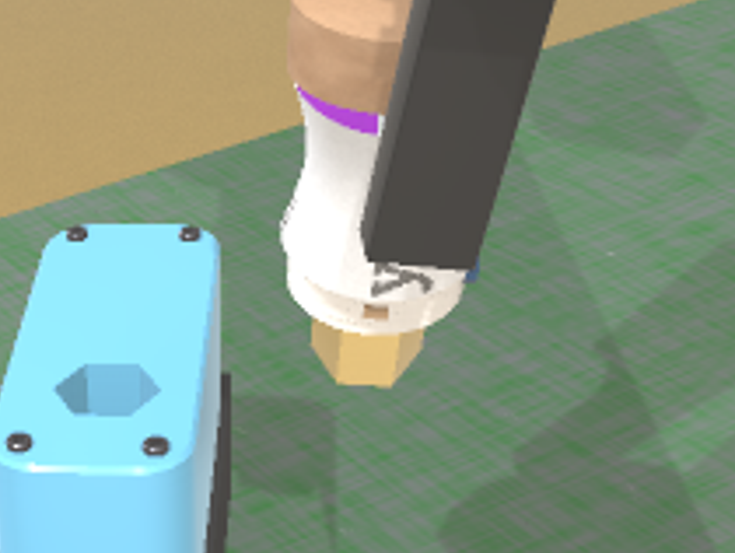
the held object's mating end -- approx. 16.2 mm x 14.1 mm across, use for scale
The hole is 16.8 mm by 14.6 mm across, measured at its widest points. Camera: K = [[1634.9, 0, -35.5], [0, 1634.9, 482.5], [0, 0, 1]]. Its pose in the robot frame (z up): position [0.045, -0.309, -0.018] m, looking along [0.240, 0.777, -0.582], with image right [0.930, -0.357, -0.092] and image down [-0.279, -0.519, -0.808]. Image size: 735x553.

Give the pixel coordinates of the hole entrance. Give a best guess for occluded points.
(107, 389)
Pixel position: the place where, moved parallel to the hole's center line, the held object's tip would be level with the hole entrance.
(363, 368)
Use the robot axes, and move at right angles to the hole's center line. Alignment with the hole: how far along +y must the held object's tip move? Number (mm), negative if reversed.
13.8
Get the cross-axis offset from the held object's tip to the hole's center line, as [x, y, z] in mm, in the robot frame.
[-36.7, 13.8, 0.0]
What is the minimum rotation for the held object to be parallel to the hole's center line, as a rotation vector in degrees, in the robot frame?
[-18, 8, 0]
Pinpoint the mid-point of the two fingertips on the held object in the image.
(398, 183)
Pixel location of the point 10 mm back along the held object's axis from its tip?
(370, 307)
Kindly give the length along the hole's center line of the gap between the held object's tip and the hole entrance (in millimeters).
3.2
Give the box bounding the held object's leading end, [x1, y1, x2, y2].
[315, 315, 414, 386]
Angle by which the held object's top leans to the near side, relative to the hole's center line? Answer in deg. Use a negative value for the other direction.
19
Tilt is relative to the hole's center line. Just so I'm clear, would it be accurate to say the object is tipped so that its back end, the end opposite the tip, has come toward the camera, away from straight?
Yes
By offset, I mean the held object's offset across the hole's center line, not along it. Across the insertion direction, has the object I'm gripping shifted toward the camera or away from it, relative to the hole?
It has shifted away from the camera.
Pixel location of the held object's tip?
(364, 350)
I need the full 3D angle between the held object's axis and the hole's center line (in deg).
19
